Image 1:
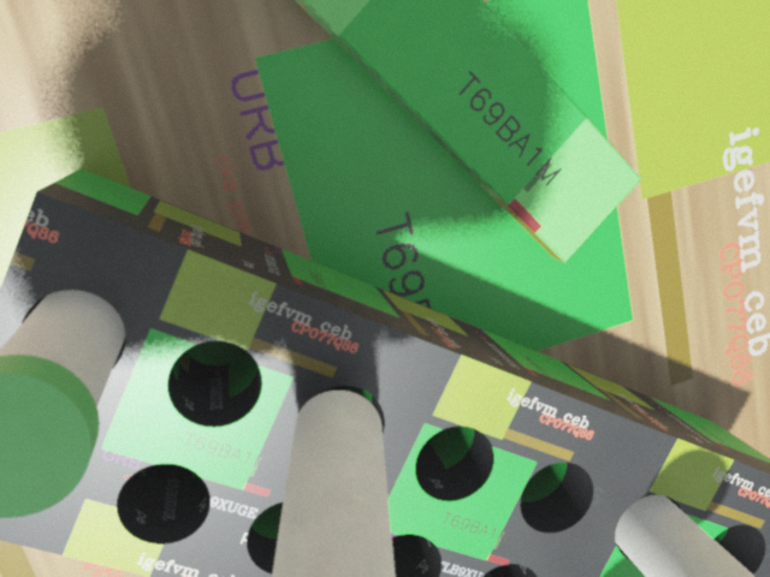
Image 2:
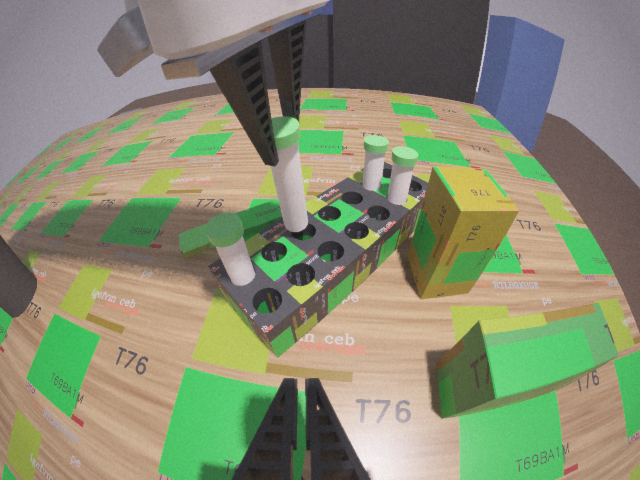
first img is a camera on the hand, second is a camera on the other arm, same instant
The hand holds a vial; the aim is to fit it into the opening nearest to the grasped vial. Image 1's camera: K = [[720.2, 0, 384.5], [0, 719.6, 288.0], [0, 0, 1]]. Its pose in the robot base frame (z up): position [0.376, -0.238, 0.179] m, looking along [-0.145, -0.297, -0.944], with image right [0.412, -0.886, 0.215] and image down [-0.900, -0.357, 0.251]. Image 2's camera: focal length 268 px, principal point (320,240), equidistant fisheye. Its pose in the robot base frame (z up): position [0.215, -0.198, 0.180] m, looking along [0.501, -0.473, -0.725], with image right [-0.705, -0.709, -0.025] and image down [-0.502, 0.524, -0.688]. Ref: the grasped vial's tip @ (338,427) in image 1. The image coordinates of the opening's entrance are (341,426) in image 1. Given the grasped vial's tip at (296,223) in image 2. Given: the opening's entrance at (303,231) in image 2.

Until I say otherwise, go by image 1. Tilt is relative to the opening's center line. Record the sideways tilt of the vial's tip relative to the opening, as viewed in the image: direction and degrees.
Right, 10.0°
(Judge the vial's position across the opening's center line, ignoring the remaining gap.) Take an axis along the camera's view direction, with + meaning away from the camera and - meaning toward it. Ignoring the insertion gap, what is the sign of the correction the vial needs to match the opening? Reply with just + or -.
+
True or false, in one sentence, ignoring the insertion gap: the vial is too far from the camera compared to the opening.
False, it is not too far from the camera.
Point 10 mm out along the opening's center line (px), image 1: (350,448)
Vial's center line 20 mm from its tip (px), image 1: (336,484)
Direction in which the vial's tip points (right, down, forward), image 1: [-0.05, -0.30, 0.95]
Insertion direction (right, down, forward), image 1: [-0.22, -0.25, 0.94]
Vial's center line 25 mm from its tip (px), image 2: (291,199)
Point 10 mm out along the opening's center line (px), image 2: (302,221)
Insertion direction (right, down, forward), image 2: [0.02, 0.69, 0.73]
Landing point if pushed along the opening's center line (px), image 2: (297,231)
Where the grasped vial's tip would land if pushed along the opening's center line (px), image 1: (332,409)
